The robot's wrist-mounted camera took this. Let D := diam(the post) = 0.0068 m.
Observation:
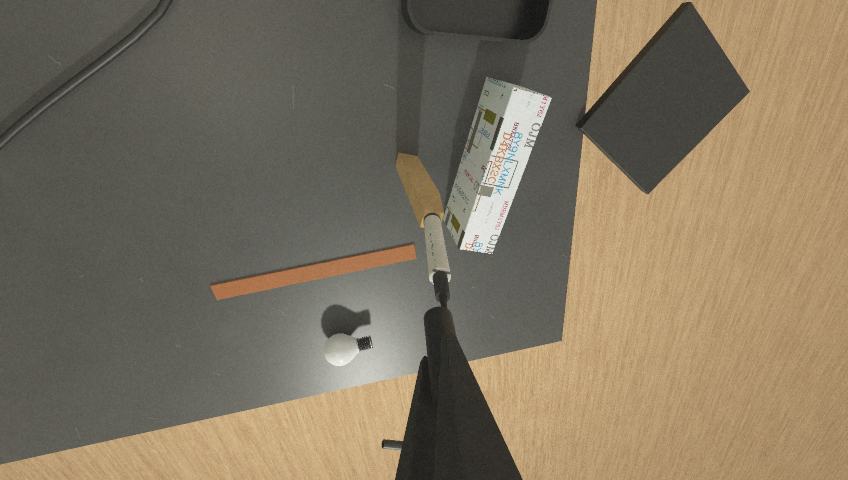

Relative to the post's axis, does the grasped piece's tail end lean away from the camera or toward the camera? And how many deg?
away, 2°
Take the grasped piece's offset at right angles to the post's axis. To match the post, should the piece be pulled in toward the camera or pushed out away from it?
Pushed out
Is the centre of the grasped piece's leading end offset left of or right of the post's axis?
left
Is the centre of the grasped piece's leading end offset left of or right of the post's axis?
left
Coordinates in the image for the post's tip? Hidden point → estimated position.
(444, 311)
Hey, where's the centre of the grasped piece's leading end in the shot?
(438, 317)
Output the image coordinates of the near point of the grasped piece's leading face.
(436, 306)
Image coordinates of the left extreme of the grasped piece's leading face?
(423, 319)
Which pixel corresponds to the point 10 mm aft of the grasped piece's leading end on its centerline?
(440, 336)
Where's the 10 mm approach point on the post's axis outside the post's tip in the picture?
(447, 328)
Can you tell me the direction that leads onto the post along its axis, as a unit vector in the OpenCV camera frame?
[-0.04, -0.45, 0.89]
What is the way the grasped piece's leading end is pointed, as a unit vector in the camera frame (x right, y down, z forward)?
[-0.07, -0.48, 0.87]
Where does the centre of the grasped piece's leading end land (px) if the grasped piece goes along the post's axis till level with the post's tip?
(436, 305)
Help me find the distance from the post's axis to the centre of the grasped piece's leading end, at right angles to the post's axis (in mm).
4 mm
